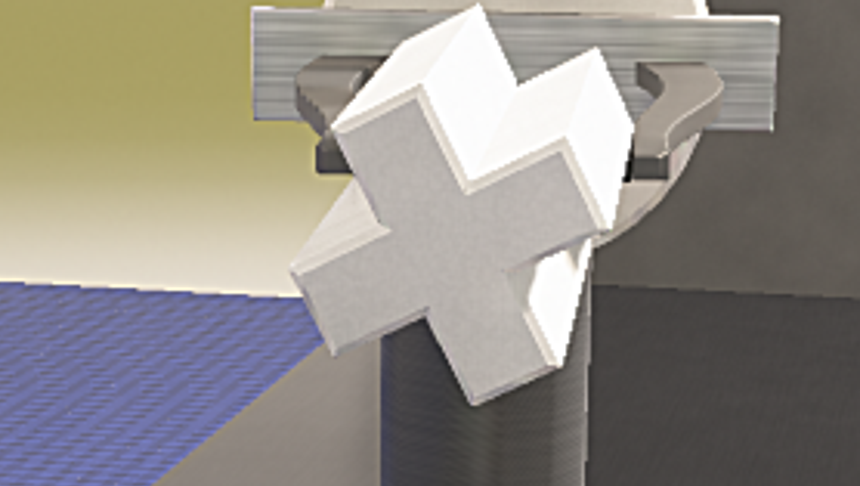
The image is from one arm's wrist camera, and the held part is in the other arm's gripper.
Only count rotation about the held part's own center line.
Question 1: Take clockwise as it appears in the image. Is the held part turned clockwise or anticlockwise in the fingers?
Anticlockwise
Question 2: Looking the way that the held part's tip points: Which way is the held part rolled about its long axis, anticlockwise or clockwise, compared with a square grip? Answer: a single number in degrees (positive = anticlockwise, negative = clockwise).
-27
